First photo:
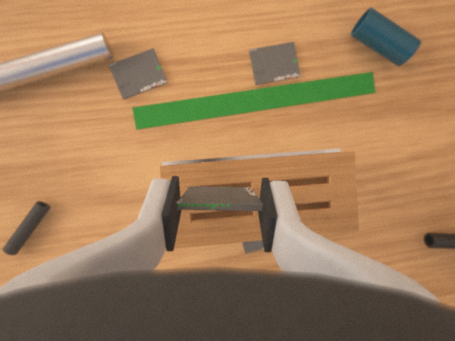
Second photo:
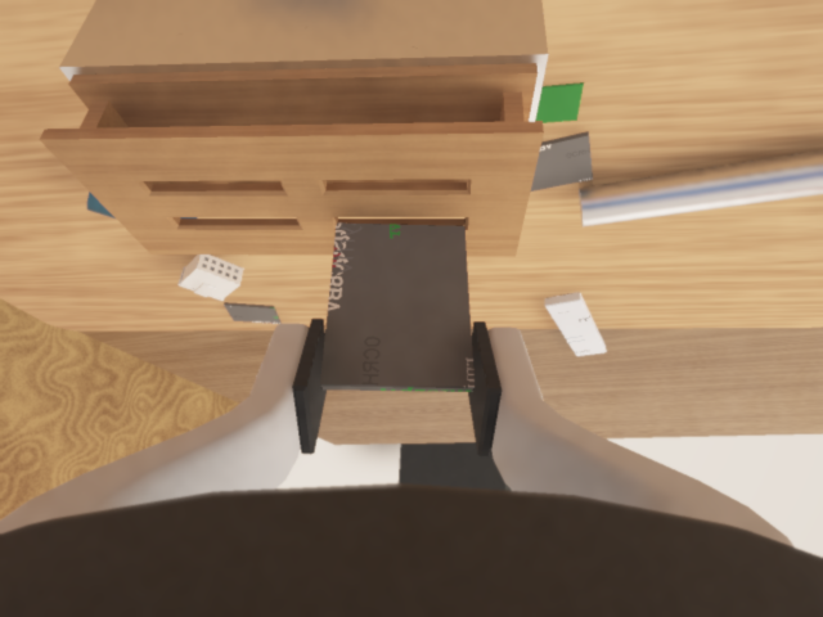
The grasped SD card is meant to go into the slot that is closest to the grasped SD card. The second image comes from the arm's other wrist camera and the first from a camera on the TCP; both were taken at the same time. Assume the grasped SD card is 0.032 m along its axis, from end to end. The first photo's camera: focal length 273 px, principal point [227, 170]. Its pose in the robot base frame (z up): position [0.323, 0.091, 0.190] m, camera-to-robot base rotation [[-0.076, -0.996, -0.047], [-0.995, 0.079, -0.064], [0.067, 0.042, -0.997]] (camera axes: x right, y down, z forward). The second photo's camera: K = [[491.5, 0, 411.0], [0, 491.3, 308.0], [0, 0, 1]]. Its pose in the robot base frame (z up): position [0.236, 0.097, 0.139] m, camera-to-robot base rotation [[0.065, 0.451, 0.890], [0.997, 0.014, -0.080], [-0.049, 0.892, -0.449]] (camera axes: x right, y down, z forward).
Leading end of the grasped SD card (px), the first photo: [220, 189]
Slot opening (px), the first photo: [220, 189]
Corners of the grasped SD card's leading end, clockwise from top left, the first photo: [189, 186], [250, 187], [250, 192], [189, 191]
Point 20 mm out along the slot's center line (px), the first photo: [223, 196]
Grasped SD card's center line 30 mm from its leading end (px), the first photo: [220, 205]
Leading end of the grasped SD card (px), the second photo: [400, 227]
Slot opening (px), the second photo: [399, 223]
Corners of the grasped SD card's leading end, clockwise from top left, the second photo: [336, 222], [464, 225], [463, 232], [337, 229]
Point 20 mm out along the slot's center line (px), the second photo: [392, 319]
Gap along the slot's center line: 0.7 mm
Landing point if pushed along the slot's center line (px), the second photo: [400, 224]
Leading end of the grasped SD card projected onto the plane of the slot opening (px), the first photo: [220, 189]

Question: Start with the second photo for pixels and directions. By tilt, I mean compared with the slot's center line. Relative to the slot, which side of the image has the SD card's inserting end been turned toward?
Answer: Left

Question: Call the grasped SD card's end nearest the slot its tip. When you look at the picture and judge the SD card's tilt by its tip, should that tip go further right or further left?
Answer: The tip should go further right.

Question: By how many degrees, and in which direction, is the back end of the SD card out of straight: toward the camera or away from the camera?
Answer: 3°, toward the camera

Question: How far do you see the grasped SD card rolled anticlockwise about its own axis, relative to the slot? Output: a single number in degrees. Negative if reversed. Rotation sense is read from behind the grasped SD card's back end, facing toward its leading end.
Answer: -5

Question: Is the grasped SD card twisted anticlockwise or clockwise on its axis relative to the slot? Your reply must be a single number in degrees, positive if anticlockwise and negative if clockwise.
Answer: -5

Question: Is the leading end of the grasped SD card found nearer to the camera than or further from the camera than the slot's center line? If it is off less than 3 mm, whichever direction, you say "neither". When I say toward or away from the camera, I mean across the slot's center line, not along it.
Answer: neither
